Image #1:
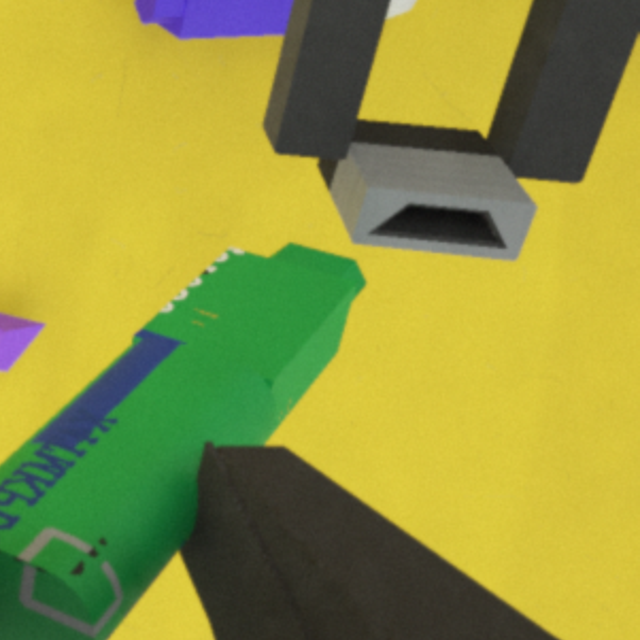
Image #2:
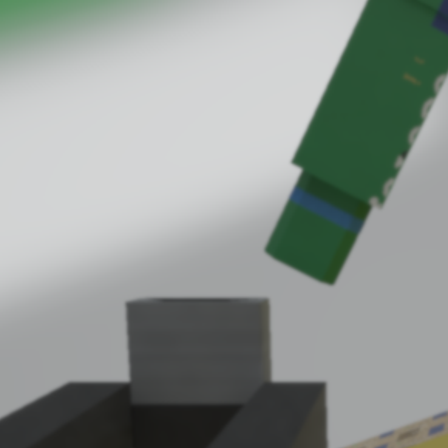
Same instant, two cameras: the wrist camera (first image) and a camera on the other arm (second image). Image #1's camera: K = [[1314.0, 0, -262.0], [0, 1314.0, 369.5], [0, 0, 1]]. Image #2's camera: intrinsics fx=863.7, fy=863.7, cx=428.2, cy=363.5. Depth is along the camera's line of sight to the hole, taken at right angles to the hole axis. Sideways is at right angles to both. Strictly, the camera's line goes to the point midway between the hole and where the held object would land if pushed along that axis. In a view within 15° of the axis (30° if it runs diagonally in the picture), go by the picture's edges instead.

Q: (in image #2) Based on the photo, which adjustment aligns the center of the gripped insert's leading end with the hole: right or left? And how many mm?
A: left, 14.5 mm
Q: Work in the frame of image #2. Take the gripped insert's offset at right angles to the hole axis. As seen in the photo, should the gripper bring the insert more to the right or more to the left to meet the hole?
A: It should bring it more to the left.
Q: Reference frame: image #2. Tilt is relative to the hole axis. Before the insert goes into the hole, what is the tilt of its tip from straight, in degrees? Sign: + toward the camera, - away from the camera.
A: -7°
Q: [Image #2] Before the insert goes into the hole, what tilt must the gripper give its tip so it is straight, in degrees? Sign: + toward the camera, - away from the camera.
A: +7°
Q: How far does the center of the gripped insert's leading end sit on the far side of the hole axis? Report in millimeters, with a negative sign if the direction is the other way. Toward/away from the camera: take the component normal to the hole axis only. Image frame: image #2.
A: +1.6
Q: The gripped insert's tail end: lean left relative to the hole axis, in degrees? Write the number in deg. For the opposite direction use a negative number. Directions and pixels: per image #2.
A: -26
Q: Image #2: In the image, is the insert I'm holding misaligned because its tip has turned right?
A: No
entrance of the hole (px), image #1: (442, 224)
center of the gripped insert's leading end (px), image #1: (320, 259)
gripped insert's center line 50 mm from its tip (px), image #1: (160, 430)
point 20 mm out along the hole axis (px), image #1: (489, 301)
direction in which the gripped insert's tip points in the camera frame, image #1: [0.61, -0.39, 0.69]
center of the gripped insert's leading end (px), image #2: (297, 269)
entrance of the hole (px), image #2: (199, 299)
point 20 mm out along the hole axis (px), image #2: (193, 160)
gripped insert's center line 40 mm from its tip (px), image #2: (416, 22)
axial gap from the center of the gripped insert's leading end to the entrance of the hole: 4.2 mm
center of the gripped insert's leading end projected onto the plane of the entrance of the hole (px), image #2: (298, 297)
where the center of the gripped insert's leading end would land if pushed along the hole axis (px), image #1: (314, 244)
